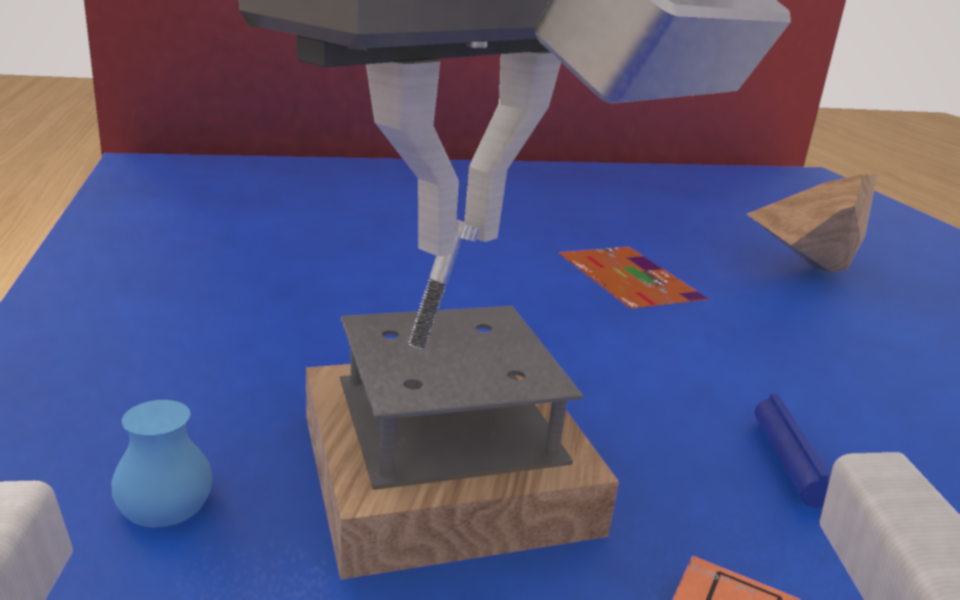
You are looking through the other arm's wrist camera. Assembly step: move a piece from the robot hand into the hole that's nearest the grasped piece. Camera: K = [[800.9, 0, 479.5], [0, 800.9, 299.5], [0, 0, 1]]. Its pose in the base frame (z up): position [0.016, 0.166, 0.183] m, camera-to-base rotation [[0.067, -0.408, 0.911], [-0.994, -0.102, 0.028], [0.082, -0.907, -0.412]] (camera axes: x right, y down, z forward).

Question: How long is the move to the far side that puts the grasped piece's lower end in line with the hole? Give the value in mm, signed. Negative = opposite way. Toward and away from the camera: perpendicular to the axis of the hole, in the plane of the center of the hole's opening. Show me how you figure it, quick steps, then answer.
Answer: Tip at (416, 346), hole at (413, 384)
Gap along the axis ≈ 14.0 mm
Pushed straight in, it lands at (414, 385)
Its miss has a component of 0.7 px to the near side
Scale that way ≈ 1.61 px/mm
Offset = 0.7 / 1.61 = 0.4 mm
=> 0.4
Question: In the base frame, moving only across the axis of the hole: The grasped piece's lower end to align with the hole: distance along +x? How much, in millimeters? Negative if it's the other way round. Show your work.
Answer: Move right ≈ -0.4 mm, along [0.11, -0.99, 0.00]
Move to the far side ≈ 0.5 mm, along [0.99, 0.11, 0.00]
x: -0.4 × 0.11 + 0.5 × 0.99 = 0.5 mm
=> 0.5
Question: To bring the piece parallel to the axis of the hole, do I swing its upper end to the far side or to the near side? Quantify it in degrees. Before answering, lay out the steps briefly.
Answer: If it were straight, the piece would be seen about 62° from end-on
It's seen about 78° from end-on
Its upper end leans 78 - 62 = 16° to the far side, so its tip points to the near side
=> Near side, 16°
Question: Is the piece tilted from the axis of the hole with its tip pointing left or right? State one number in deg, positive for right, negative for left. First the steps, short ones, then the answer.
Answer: Tip at (416, 346)
30 mm back along its center line: (446, 255)
If it were straight, that would be at (421, 256)
The difference has a component of 25.4 px right
At about 3.32 px/mm, that's 25.4 / 3.32 = 7.7 mm
Its upper end leans asin(7.7 / 30) = 15° that way, so its tip points left
=> -15
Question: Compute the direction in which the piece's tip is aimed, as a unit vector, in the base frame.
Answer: [-0.28, 0.22, -0.93]
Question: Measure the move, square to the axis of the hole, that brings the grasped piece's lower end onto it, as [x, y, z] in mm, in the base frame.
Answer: [0.4, 0.5, 0.0]
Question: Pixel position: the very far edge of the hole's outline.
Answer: (413, 379)
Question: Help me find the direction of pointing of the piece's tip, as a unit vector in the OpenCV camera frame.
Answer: [-0.32, 0.94, 0.14]
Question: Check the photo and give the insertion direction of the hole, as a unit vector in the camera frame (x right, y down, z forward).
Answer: [-0.08, 0.91, 0.41]
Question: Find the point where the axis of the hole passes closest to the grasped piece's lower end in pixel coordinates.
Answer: (415, 345)
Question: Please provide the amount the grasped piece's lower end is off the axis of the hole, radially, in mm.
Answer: 0.6 mm
